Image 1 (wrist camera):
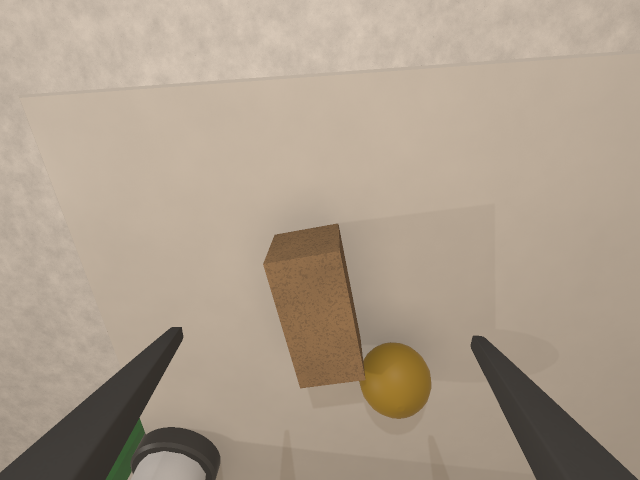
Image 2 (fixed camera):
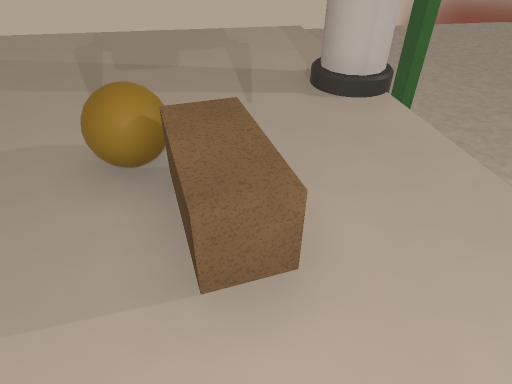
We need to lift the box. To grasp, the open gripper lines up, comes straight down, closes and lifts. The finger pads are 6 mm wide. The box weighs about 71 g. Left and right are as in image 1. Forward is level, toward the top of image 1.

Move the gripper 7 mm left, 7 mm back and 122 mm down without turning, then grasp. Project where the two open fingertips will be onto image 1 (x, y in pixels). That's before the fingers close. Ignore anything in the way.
[243, 228] and [393, 232]

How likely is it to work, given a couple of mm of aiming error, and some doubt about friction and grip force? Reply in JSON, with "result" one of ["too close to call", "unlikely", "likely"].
{"result": "unlikely"}

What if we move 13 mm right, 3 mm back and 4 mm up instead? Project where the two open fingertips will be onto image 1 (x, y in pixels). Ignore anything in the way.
[216, 348] and [512, 357]

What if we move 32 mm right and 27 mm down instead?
[278, 293] and [522, 300]

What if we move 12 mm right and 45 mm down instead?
[243, 273] and [461, 278]

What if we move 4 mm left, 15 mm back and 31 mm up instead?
[136, 440] and [489, 453]
